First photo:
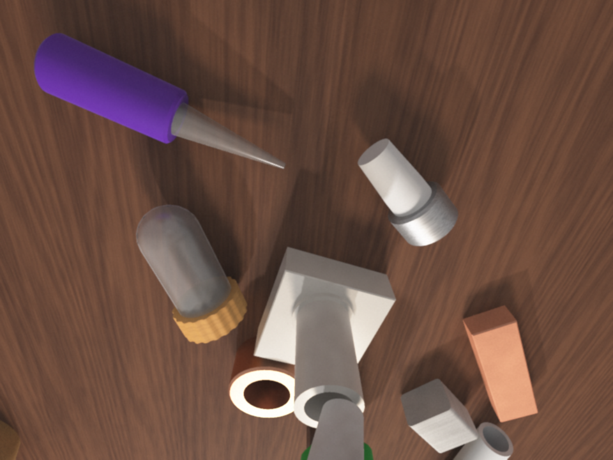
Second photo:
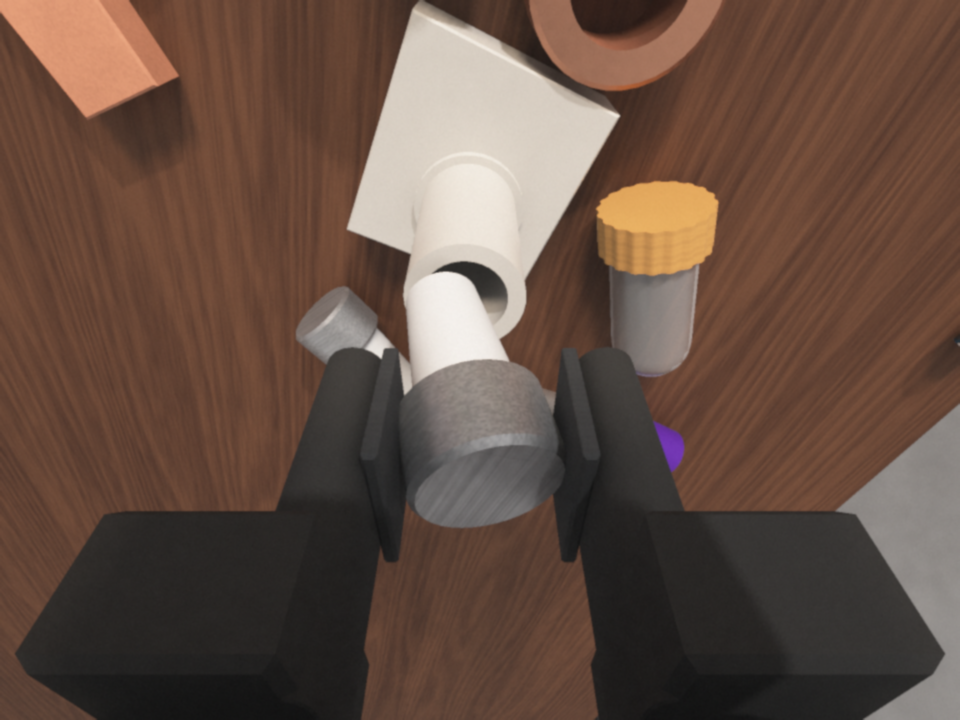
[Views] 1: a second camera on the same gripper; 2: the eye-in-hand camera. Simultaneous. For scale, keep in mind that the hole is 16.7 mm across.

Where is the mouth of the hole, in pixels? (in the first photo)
[328, 408]

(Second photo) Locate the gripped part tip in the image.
[441, 301]

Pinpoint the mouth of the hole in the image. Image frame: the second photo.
[465, 299]

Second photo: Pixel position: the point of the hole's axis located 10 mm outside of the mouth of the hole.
[463, 330]

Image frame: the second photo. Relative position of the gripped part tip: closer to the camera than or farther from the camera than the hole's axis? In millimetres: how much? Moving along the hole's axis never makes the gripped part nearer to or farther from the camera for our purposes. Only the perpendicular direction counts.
0.3 mm closer

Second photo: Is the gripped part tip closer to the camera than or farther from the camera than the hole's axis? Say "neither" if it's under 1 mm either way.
neither

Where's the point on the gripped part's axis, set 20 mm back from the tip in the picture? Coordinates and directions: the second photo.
[462, 379]

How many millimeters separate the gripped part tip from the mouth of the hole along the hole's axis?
1.8 mm

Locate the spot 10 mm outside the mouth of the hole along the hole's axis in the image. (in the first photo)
[331, 439]

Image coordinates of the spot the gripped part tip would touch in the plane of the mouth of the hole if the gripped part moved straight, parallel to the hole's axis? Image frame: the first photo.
[342, 408]

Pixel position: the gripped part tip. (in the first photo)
[342, 414]

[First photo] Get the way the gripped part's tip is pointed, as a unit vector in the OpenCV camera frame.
[0.22, -0.38, 0.90]

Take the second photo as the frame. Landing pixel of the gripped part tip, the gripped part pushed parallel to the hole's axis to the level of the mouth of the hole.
[442, 296]

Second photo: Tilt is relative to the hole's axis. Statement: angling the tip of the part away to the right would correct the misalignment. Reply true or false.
true

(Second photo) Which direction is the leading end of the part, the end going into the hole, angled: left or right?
left

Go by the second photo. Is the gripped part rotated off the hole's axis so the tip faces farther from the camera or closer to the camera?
Closer

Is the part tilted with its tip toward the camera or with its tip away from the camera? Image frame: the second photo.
It's tilted 5.6° with its tip toward the camera.

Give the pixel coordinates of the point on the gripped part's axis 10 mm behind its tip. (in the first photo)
[338, 443]

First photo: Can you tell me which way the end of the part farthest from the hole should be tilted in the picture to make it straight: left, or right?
Right
